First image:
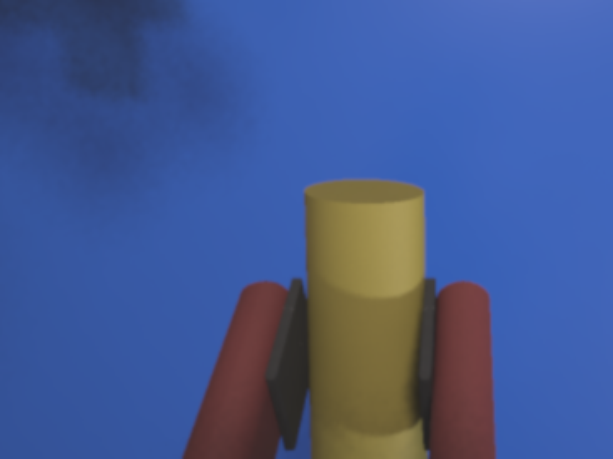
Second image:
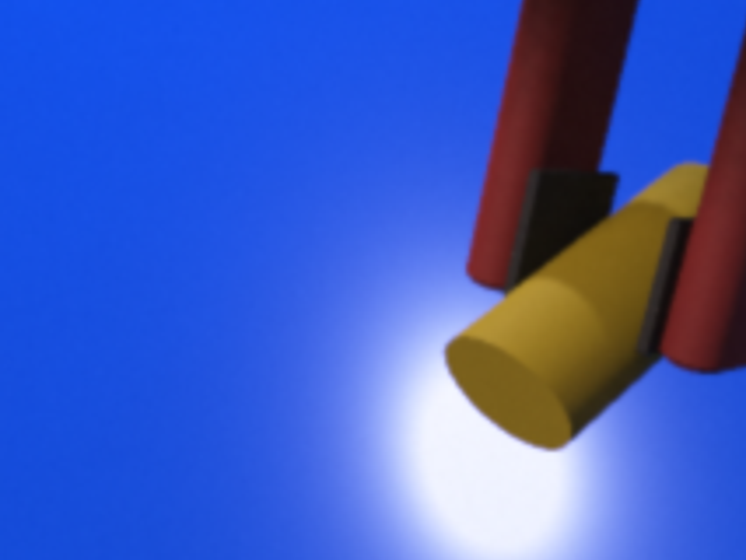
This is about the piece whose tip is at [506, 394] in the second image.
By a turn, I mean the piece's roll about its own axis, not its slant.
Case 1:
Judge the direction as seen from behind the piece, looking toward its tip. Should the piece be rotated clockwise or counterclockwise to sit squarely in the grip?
clockwise
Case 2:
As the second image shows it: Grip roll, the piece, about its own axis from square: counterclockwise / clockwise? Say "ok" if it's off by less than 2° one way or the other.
clockwise
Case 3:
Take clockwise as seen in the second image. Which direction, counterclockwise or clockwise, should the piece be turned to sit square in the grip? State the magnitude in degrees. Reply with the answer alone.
counterclockwise, 15°
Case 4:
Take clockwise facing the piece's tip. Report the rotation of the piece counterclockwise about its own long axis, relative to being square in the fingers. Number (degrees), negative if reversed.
-15
